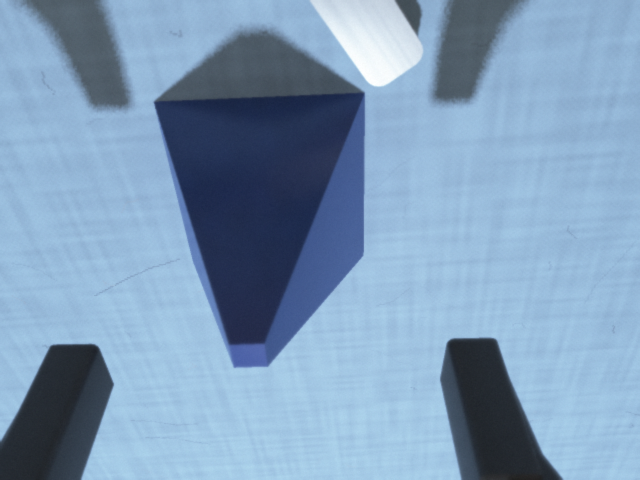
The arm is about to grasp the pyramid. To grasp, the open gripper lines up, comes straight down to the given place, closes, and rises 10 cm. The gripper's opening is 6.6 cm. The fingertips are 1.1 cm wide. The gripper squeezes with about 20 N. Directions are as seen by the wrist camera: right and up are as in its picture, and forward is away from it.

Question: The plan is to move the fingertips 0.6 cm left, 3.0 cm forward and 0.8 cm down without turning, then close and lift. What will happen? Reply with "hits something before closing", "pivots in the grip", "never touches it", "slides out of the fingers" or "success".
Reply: never touches it

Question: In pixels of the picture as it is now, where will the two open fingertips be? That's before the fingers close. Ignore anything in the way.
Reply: (130, 369) and (393, 365)

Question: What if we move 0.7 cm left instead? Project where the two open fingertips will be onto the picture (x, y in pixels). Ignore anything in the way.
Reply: (70, 364) and (405, 359)

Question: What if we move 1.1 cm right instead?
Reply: (164, 364) and (499, 359)

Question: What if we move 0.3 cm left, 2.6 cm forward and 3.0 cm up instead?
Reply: (134, 216) and (405, 212)
